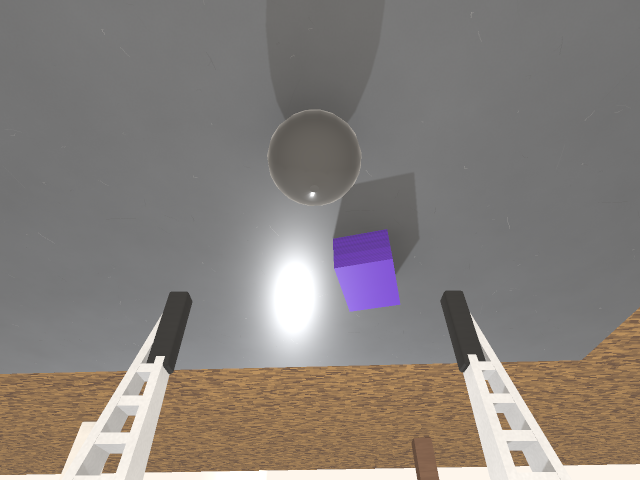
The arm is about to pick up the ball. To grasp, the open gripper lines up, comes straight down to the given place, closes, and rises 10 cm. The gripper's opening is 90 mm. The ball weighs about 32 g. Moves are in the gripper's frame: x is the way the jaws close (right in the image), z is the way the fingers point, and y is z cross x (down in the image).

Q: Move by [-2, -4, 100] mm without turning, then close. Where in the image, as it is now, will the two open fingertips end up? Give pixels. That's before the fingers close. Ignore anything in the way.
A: [228, 135] and [395, 135]

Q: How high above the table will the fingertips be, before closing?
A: 3 mm

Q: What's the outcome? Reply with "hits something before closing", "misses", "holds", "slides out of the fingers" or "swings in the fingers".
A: holds
